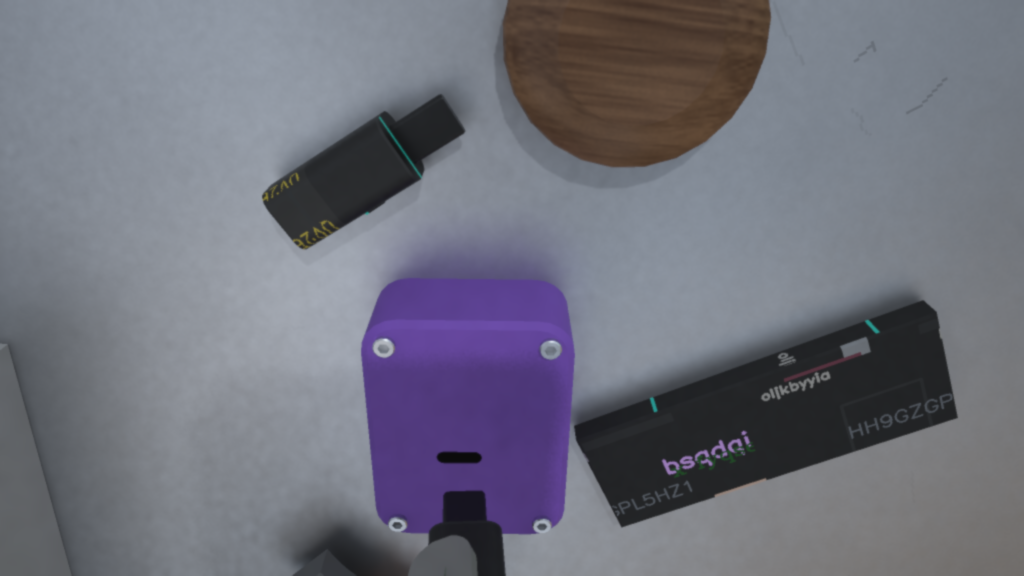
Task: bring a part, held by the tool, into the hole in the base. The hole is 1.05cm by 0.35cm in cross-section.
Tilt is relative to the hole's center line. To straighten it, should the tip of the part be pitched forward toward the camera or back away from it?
The tip should be pitched back away from the camera.

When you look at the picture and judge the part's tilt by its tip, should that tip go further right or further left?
The tip should go further right.

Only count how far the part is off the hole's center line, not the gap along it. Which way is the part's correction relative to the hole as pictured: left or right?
Left

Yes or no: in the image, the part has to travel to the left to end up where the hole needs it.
Yes
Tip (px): (464, 494)
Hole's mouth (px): (459, 457)
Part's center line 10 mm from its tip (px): (465, 531)
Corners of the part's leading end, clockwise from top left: (444, 491), (484, 490), (483, 496), (444, 498)
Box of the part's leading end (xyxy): [444, 490, 484, 498]
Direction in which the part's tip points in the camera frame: [-0.08, -0.52, 0.85]
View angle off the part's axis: 48 degrees
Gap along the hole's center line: 11.7 mm
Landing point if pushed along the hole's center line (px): (467, 458)
